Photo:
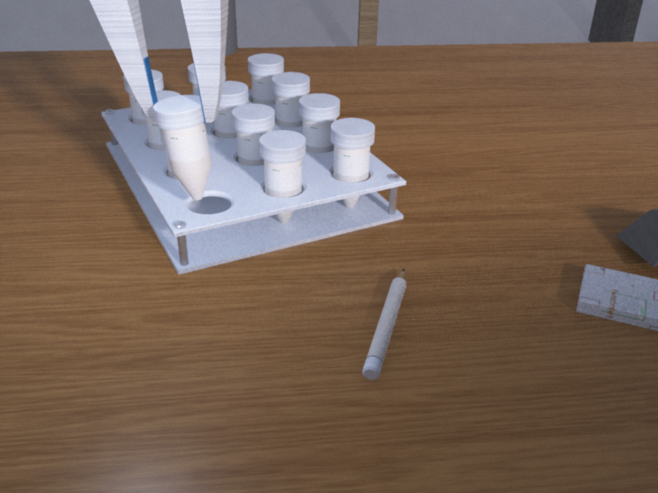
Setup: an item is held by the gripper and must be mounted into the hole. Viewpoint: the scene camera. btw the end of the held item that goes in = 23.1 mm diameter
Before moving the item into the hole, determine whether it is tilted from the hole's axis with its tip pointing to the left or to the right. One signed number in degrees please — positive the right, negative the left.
+5

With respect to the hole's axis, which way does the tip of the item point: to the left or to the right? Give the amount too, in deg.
right, 5°

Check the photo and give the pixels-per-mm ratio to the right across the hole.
1.7

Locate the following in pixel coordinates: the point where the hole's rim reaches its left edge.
(188, 203)

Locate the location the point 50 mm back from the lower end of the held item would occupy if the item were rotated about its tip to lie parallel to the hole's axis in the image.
(190, 117)

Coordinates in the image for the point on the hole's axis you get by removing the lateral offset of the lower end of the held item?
(208, 189)

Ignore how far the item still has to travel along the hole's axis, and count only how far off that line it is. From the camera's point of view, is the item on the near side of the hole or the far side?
The near side.

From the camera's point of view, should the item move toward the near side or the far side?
Toward the far side.

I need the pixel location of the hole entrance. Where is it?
(209, 202)

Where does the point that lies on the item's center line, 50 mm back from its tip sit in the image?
(181, 116)

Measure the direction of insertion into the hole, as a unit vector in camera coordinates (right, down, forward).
[-0.02, 0.84, 0.54]

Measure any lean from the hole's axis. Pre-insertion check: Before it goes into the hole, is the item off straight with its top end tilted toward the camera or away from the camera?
Its top end is tilted 2° away from the camera.

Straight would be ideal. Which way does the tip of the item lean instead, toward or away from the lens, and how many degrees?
Toward the lens, 2°

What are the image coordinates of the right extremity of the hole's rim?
(231, 200)

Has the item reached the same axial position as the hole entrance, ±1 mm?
no

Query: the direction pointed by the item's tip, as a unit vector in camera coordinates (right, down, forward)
[0.08, 0.85, 0.51]

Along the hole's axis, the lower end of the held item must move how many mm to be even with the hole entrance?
9.0 mm

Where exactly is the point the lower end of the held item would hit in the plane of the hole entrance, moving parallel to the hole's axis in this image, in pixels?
(198, 211)

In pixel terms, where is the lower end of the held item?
(197, 198)
